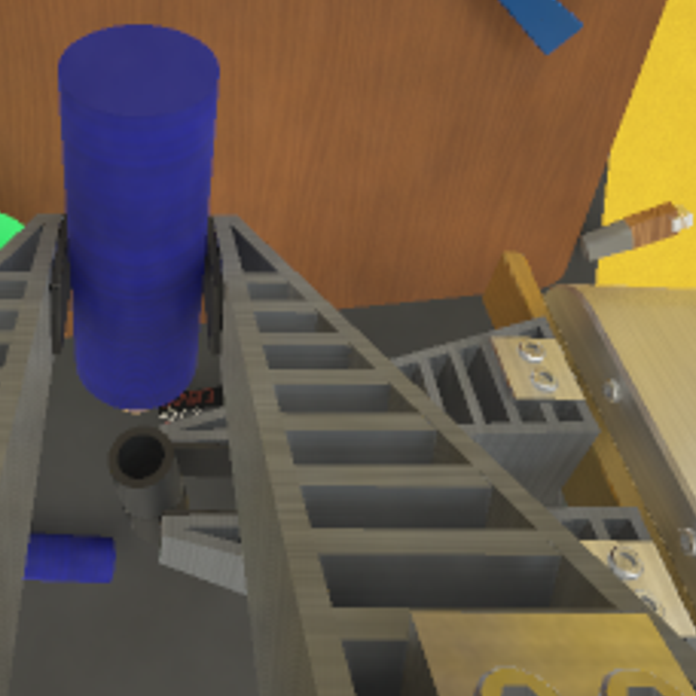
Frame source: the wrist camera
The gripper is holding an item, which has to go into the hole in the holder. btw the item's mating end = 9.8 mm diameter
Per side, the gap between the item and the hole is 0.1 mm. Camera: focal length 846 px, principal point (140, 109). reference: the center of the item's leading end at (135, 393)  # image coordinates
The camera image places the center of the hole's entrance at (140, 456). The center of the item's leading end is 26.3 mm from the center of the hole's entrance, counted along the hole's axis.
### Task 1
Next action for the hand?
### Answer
Tilt the item's tail end 10.3° to the left and 3.0° further from the camera, pivoting on its leading end. Move the item 2.8 mm to the left and 4.1 mm further from the camera. Then guide it straight in.
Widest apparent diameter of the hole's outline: 48 px
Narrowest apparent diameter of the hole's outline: 43 px
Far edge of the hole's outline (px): (134, 435)
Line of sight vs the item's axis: 34.3°
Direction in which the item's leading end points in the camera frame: [-0.01, 0.80, 0.60]
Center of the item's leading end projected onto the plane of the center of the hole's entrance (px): (159, 468)
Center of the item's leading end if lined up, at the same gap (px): (116, 381)
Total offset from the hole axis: 5.0 mm
